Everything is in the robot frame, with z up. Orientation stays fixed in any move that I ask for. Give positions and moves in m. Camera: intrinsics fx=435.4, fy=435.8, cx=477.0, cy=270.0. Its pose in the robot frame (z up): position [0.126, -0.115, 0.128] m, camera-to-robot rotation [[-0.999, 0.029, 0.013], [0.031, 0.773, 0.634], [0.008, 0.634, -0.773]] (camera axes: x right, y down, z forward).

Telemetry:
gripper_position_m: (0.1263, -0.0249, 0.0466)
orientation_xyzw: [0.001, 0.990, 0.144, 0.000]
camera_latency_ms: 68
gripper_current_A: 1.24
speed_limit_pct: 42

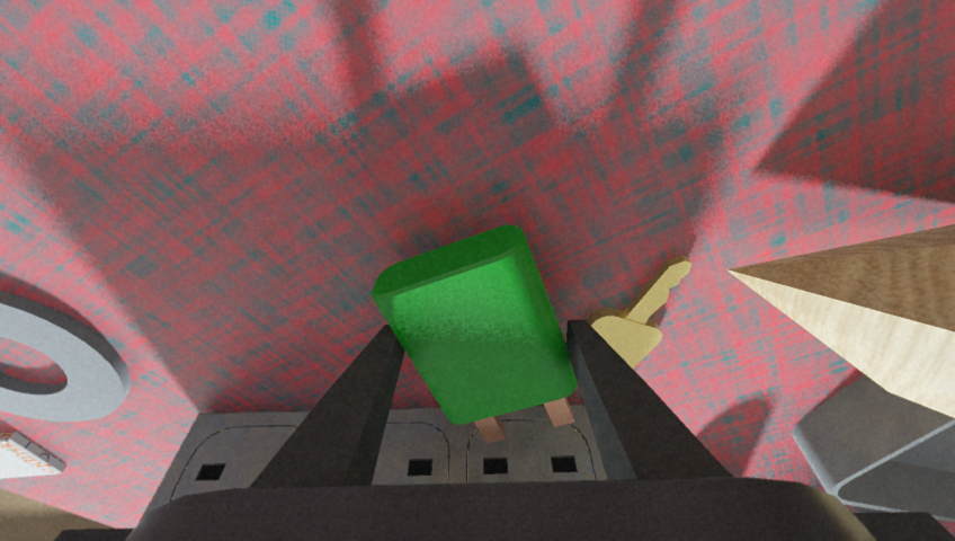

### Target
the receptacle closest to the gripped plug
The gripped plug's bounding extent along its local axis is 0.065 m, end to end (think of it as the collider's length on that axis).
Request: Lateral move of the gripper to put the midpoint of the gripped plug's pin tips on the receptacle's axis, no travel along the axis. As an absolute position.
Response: (0.1263, -0.0249, 0.0515)

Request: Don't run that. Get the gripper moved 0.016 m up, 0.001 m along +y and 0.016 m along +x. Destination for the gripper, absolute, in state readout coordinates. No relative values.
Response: (0.1423, -0.0239, 0.0626)
